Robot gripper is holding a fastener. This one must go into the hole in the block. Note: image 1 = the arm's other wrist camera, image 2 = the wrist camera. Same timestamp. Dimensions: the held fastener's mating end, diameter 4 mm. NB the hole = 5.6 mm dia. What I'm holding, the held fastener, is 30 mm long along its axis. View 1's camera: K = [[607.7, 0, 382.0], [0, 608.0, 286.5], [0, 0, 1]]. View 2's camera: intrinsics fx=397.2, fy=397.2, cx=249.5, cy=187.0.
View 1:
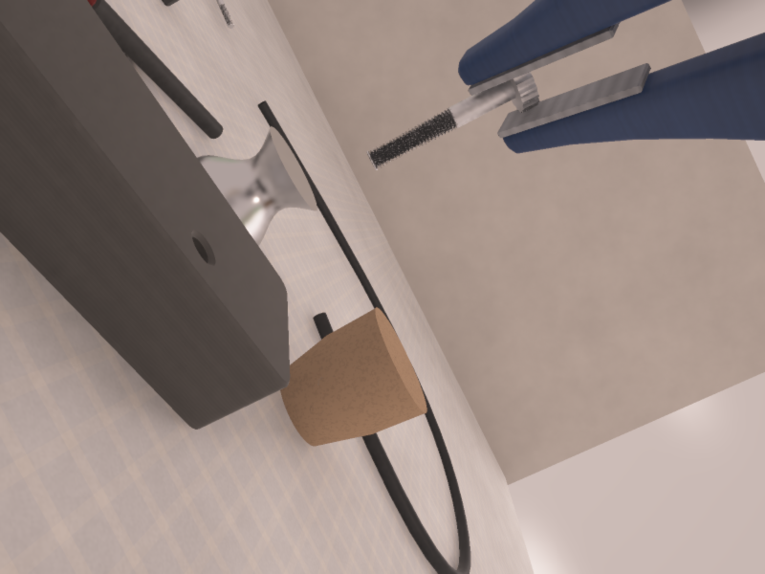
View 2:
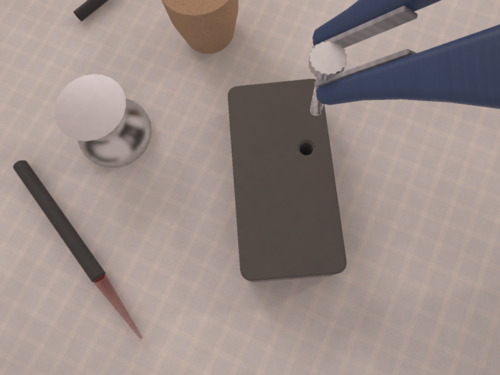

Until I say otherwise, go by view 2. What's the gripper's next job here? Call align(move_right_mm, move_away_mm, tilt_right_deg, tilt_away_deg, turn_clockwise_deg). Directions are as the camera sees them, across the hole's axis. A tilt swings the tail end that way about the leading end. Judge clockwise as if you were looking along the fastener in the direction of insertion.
align(-0.3, 0.0, 0, 0, 0)
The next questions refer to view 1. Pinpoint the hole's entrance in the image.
(203, 248)
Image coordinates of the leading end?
(371, 161)
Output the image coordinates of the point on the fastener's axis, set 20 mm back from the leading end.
(472, 108)
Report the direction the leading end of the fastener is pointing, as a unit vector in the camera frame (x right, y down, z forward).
[-0.89, 0.44, 0.11]
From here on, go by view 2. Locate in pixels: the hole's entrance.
(306, 148)
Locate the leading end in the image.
(315, 110)
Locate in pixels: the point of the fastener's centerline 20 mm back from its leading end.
(323, 79)
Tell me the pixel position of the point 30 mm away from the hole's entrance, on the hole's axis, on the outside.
(313, 117)
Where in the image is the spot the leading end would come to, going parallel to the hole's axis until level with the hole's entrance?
(307, 148)
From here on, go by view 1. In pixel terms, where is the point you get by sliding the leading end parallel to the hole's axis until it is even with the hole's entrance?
(203, 248)
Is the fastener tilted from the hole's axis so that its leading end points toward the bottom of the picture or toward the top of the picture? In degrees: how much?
0°
